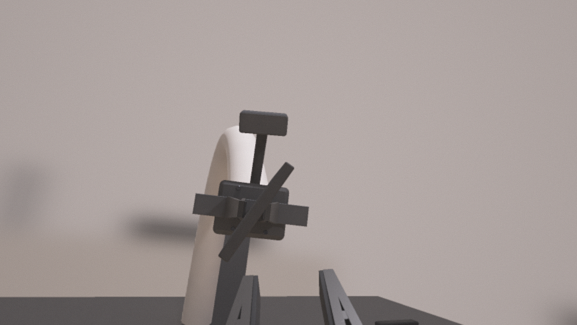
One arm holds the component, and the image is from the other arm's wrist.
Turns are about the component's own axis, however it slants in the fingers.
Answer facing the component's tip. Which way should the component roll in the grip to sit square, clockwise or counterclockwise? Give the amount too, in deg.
counterclockwise, 29°
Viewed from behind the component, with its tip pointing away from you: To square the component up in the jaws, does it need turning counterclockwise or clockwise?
clockwise
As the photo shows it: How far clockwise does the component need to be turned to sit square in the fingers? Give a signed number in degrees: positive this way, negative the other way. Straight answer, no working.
-29
